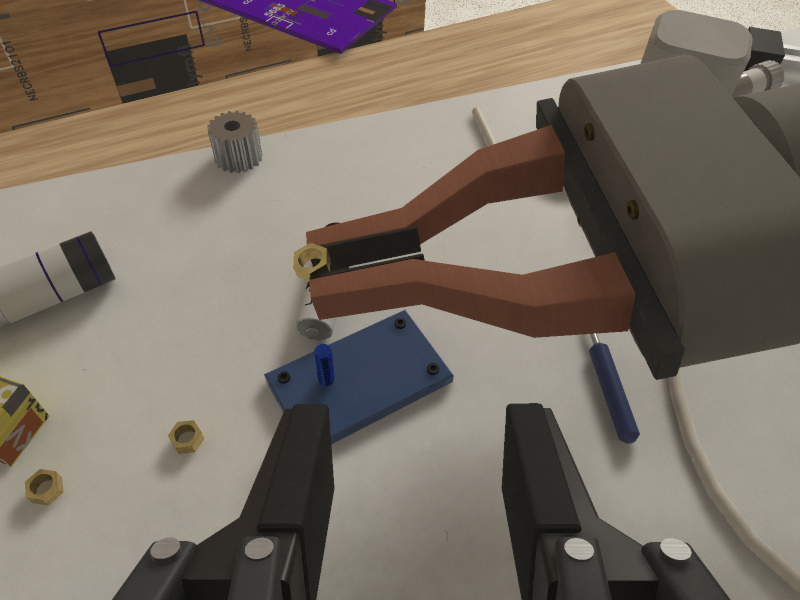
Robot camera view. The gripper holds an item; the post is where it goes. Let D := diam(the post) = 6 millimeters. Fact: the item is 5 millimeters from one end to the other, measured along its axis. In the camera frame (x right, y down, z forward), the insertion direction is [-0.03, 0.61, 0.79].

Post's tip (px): (323, 350)
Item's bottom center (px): (314, 268)
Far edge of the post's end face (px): (322, 343)
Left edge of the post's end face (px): (314, 351)
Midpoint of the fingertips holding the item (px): (312, 274)
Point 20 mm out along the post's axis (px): (318, 315)
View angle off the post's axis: 33.7°
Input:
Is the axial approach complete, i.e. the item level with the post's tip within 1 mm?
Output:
No
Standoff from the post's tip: 38.9 mm
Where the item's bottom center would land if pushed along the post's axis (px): (322, 342)
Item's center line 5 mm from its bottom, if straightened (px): (313, 256)
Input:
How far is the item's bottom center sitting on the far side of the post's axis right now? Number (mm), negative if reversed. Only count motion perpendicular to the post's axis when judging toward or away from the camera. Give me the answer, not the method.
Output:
3.1
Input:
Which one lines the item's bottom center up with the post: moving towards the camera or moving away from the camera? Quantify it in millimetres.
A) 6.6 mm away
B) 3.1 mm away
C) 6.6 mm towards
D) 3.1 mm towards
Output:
D
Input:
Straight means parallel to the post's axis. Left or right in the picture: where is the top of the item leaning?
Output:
Left
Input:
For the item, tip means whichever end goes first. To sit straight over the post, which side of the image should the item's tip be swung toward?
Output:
Left
